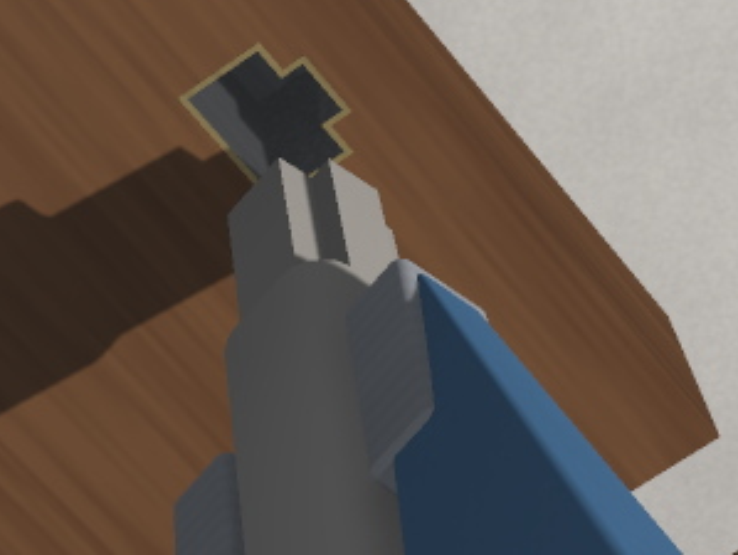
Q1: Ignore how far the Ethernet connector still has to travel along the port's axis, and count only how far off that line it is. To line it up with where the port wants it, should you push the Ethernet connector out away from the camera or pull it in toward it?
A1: Pull in
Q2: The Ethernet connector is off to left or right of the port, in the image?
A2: Right
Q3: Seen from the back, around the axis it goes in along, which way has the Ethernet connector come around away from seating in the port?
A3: Counterclockwise
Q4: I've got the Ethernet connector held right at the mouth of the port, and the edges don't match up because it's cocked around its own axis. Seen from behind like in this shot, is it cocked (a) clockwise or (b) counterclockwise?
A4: b
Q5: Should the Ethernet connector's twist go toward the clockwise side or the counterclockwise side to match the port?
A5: clockwise
